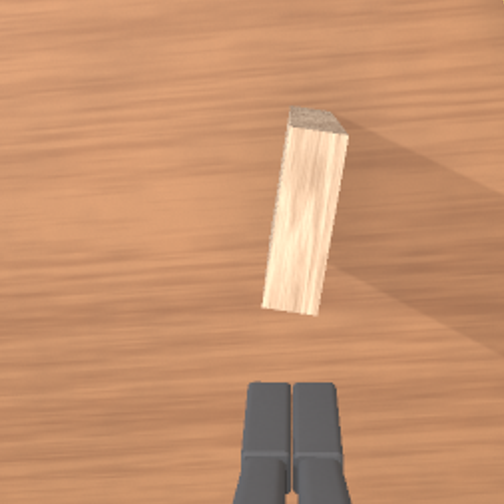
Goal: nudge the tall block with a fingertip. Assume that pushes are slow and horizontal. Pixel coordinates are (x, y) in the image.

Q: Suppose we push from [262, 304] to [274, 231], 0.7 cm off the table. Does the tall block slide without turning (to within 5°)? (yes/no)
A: yes
